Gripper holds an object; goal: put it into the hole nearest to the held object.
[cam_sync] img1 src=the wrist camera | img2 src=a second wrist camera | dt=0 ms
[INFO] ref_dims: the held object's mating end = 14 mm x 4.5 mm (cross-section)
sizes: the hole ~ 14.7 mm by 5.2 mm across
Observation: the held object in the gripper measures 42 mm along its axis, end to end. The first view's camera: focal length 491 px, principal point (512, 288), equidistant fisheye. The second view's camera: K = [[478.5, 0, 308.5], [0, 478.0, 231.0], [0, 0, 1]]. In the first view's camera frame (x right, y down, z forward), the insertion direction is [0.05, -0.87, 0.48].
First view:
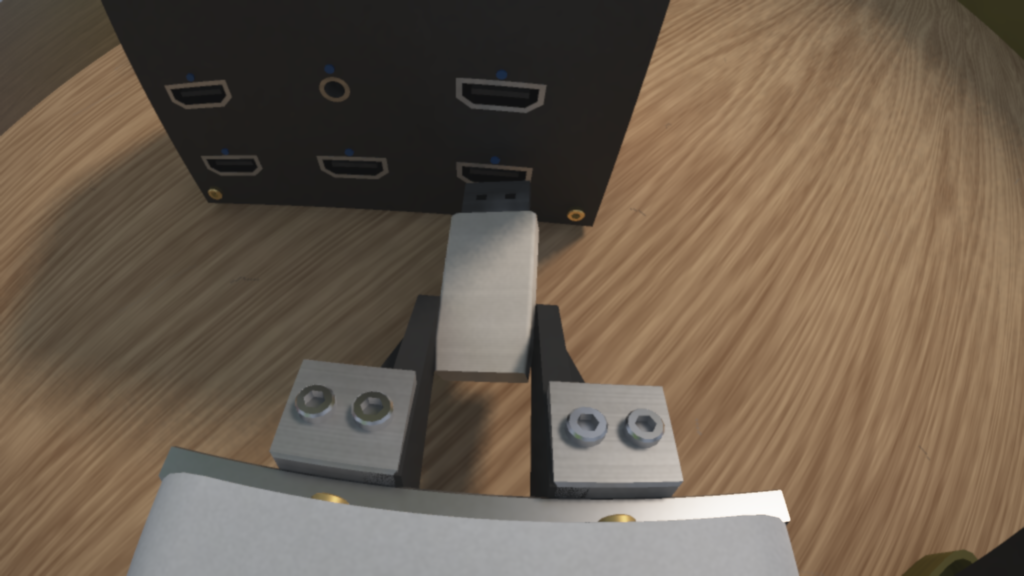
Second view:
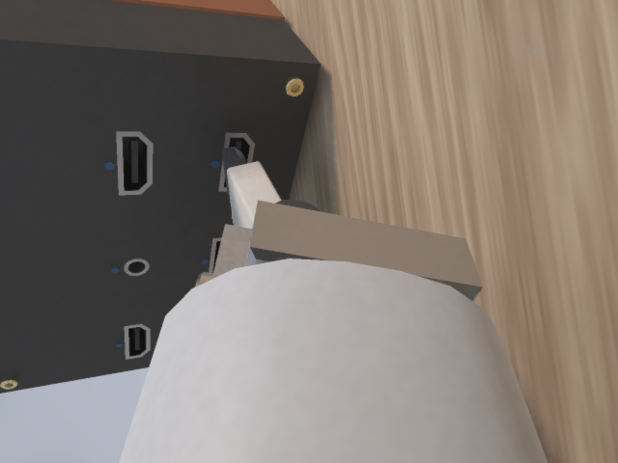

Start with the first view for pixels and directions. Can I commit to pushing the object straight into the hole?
Not yet. Tilt the object's rear end 3.2° nearer to the camera, pivoting on its tip. Turn it 12.1° clockwise, as seen from its rear end. Move the object 1 mm to the left and 2 mm further from the camera. Then slide it straight in.
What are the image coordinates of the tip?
(499, 187)
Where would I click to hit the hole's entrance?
(493, 175)
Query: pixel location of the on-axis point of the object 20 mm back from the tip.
(491, 267)
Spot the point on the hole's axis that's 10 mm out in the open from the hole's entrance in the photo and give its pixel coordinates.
(490, 210)
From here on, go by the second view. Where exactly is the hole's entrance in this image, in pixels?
(237, 163)
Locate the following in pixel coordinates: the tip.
(233, 170)
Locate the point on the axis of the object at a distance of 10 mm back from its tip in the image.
(246, 197)
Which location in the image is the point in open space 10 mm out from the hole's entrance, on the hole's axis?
(247, 187)
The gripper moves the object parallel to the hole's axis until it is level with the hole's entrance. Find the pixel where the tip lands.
(228, 158)
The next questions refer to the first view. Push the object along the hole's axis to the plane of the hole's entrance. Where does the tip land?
(500, 169)
